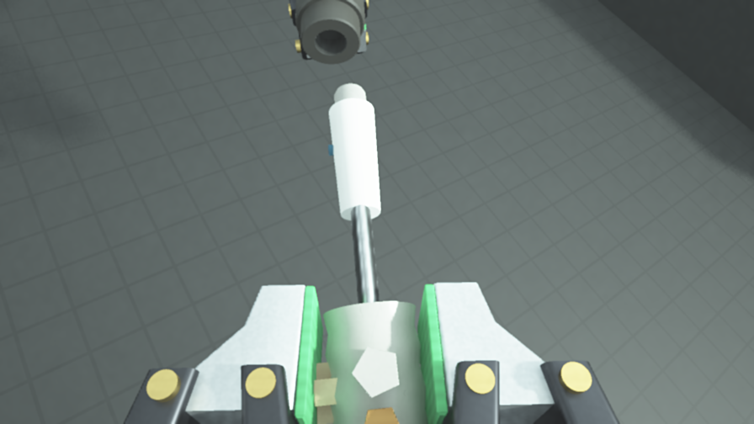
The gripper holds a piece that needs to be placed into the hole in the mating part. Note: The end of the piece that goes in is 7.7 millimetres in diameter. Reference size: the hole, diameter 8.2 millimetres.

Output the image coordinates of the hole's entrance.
(330, 43)
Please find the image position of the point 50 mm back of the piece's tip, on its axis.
(367, 291)
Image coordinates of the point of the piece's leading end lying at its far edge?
(349, 100)
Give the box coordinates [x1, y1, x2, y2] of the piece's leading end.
[336, 83, 362, 100]
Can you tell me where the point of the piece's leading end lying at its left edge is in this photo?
(336, 93)
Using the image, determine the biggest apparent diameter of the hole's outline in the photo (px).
31 px
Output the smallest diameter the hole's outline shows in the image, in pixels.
24 px
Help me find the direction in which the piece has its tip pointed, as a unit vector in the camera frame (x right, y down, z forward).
[-0.10, -0.92, 0.38]
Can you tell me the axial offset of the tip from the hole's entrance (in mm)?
17.5 mm
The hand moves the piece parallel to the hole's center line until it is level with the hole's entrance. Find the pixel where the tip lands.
(347, 42)
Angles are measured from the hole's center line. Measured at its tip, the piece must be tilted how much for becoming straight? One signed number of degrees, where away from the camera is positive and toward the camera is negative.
+4.7°
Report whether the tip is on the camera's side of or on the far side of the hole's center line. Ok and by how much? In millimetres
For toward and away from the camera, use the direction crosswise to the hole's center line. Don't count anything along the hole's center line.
camera's side, 0.4 mm
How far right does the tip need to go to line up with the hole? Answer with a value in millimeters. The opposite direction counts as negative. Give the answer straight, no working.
-4.5
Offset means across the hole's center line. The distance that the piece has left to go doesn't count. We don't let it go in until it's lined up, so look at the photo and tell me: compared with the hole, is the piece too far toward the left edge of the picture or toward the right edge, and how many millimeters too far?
Toward the right edge, 4.5 mm
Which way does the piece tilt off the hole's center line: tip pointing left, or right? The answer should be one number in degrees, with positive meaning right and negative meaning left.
-2.6
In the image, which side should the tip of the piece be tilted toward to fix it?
Right
